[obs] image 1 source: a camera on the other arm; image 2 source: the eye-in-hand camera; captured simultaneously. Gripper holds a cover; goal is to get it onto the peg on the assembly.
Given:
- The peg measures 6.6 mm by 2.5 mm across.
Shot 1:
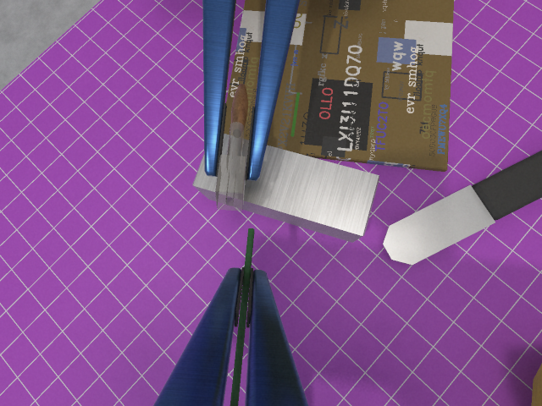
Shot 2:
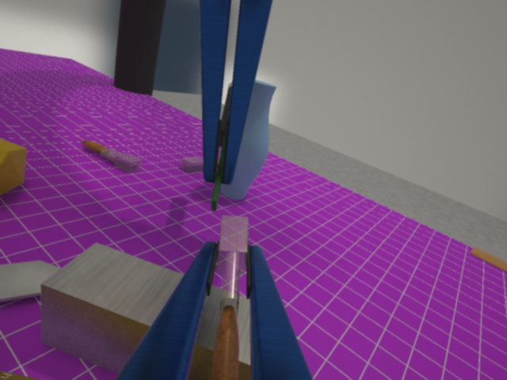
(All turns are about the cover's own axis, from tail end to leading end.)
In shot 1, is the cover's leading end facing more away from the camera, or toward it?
Toward
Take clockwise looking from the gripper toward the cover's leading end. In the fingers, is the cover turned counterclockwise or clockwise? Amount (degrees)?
0 deg
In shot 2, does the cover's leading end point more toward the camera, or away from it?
Away
